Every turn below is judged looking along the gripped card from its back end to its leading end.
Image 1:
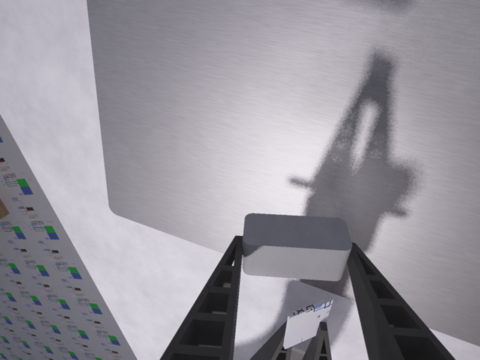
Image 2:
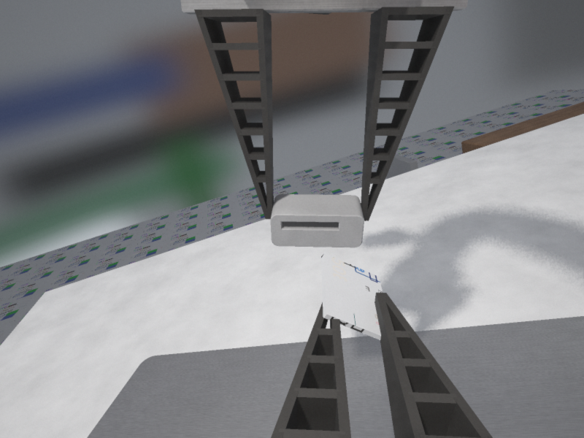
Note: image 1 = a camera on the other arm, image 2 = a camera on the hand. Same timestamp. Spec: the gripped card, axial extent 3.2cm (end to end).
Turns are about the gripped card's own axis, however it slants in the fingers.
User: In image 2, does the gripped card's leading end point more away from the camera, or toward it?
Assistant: Away
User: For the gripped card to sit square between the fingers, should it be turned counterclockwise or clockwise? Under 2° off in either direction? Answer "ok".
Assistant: Counterclockwise
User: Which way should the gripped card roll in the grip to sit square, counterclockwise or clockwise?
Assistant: Counterclockwise
